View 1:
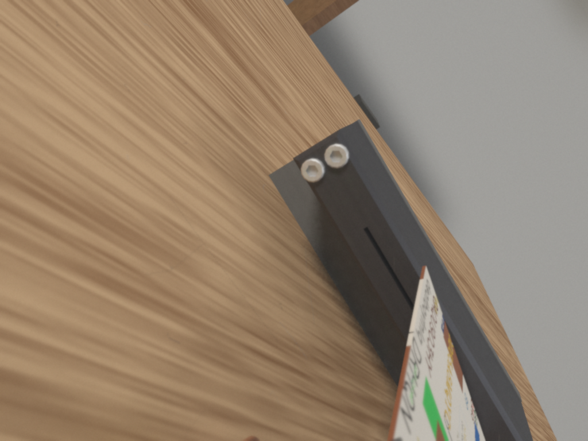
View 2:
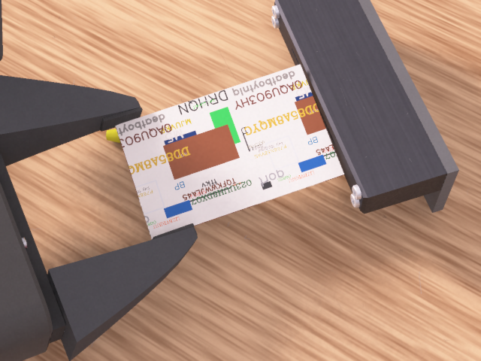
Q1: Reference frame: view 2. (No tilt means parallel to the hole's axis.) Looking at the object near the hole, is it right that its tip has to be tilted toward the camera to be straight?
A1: No
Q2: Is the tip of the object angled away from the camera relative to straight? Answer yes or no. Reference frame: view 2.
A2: no
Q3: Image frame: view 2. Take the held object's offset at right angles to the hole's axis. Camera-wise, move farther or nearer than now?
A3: Farther
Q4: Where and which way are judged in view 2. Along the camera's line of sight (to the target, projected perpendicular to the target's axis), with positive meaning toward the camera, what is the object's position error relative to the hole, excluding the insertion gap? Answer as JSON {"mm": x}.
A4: {"mm": 10.6}
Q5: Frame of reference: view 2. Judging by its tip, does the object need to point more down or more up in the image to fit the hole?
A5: down
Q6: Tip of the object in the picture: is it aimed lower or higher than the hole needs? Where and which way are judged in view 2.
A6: higher
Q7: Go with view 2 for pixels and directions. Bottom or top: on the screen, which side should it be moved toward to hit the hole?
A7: top
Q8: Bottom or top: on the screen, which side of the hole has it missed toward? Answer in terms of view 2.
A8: bottom
